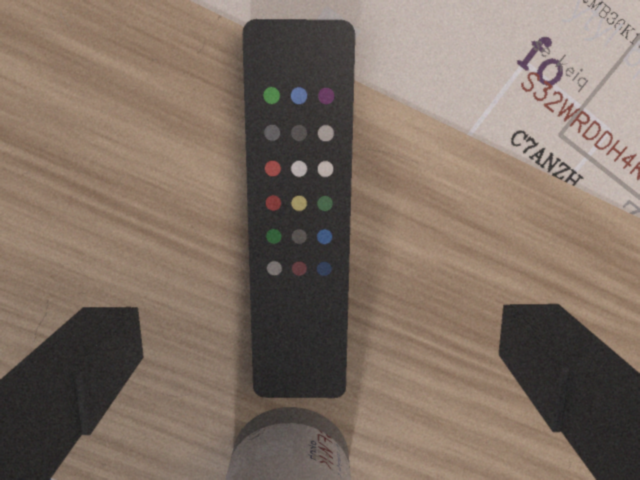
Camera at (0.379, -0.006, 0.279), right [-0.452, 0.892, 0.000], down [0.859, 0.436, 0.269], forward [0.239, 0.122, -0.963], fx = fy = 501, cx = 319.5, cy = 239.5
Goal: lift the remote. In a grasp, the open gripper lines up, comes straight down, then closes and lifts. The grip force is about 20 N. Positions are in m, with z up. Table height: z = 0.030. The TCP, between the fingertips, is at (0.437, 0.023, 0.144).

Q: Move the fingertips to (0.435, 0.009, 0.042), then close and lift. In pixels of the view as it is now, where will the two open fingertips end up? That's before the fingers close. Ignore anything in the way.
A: (188, 222) and (405, 220)

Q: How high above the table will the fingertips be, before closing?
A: 0.012 m

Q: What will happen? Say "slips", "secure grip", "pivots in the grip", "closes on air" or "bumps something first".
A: secure grip

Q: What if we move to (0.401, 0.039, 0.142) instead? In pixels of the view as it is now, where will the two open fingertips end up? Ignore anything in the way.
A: (242, 247) and (612, 244)

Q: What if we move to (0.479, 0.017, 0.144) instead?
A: (73, 434) and (410, 432)

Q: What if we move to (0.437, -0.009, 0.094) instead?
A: (107, 238) and (382, 236)

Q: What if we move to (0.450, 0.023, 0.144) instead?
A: (126, 366) and (477, 364)

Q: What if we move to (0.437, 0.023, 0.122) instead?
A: (164, 302) and (476, 300)

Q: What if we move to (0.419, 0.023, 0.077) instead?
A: (213, 223) and (468, 221)

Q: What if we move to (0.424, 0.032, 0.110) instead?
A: (210, 269) and (506, 267)

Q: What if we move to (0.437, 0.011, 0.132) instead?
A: (119, 299) and (454, 297)
